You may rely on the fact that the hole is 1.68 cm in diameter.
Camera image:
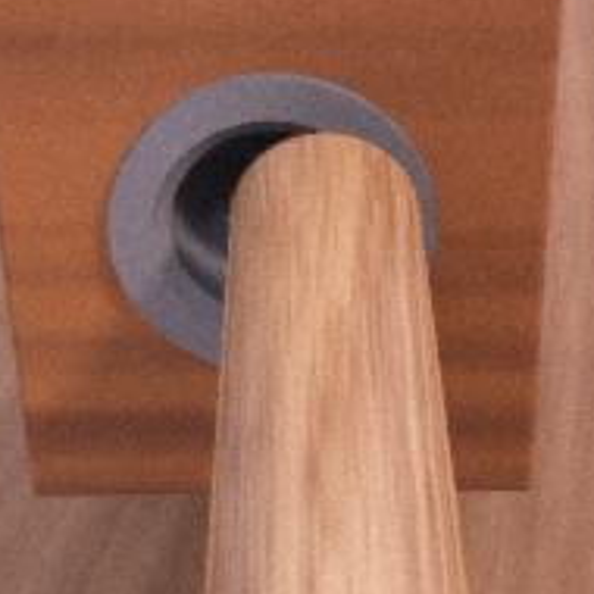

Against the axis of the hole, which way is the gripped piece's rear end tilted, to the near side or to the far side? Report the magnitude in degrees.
Far side, 1°
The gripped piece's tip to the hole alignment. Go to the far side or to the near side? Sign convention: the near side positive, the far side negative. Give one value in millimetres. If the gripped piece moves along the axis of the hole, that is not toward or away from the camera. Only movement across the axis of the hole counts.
-3
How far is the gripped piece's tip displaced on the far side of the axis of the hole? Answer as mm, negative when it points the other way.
-3
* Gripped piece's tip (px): (324, 220)
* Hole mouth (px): (272, 234)
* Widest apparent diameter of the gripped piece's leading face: 189 px
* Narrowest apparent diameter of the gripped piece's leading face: 168 px
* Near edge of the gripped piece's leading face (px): (328, 133)
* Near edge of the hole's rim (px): (274, 138)
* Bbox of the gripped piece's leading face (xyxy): [230, 133, 418, 301]
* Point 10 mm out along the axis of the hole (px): (268, 295)
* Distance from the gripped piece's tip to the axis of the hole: 5 mm
